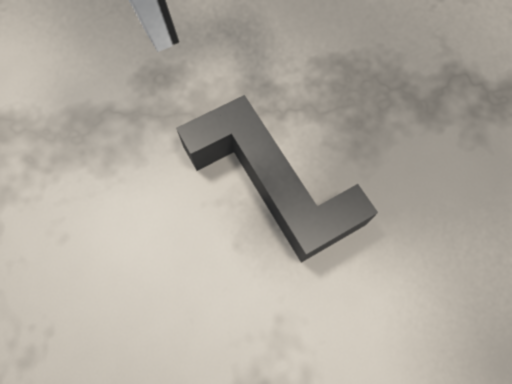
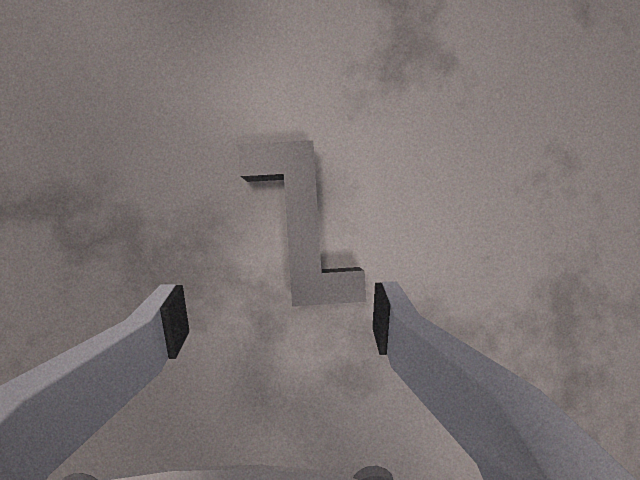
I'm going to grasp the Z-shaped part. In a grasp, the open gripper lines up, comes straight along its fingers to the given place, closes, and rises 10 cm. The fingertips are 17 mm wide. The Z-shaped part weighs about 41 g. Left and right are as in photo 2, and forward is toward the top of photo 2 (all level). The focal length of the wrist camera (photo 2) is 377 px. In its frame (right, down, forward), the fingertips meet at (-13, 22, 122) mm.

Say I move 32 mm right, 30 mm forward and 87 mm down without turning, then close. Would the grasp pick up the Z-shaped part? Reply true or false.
false

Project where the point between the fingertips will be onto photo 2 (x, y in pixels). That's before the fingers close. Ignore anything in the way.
(351, 222)

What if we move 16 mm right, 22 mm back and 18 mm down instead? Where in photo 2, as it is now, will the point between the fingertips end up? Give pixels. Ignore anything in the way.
(328, 355)

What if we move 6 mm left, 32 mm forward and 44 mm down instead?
(274, 215)

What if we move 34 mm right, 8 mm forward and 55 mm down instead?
(361, 266)

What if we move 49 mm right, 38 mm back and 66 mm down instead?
(389, 356)
